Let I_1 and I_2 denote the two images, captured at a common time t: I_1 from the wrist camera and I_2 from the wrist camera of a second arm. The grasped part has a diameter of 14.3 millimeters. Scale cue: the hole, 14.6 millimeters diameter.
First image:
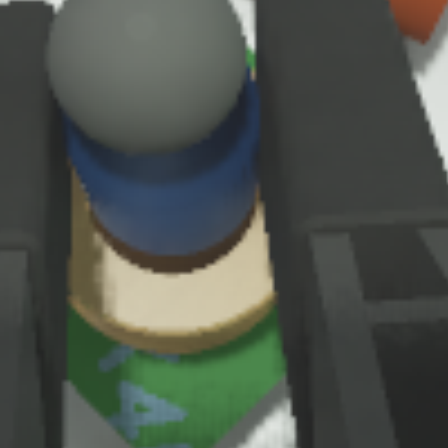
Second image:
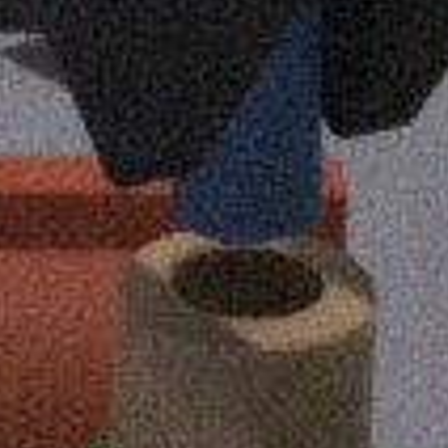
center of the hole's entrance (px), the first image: [172, 188]
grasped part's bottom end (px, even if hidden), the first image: [171, 169]
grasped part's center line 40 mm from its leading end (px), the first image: [140, 26]
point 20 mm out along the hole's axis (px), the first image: [171, 148]
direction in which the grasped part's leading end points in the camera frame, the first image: [0.03, 0.35, 0.94]
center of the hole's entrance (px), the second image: [247, 283]
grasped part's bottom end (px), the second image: [248, 214]
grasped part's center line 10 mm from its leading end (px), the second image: [245, 111]
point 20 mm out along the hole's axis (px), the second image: [257, 79]
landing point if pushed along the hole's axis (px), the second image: [245, 280]
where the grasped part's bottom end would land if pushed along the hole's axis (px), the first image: [172, 182]
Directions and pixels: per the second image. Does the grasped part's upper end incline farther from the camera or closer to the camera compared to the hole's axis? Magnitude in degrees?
farther, 1.8°
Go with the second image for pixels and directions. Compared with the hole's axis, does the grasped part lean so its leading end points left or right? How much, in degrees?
right, 3.9°
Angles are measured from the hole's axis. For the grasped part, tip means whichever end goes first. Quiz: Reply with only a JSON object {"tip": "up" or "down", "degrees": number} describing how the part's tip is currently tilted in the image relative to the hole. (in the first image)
{"tip": "down", "degrees": 3.5}
